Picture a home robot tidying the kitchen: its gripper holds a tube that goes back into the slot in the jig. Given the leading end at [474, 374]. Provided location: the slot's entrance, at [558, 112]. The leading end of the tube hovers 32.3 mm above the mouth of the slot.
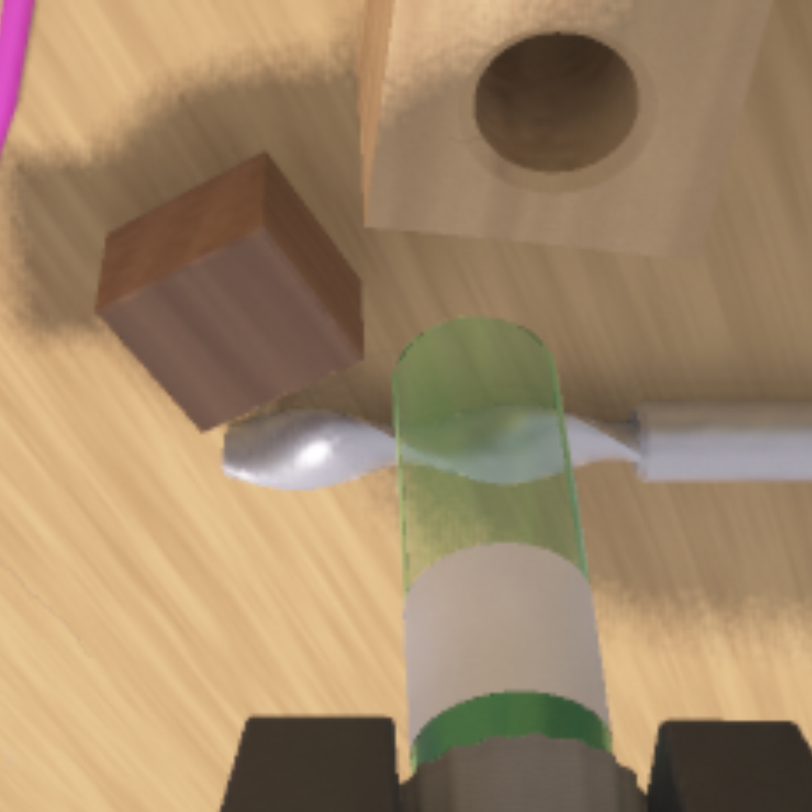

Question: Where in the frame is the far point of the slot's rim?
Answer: [568, 179]
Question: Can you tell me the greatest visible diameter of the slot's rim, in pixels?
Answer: 167 px
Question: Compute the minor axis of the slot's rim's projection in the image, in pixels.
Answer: 140 px
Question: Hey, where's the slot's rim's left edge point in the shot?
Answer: [475, 124]
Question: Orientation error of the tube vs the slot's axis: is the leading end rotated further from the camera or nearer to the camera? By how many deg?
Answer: 0.0°
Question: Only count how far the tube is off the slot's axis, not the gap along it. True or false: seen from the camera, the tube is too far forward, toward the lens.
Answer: False
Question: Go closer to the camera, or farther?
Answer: Closer.
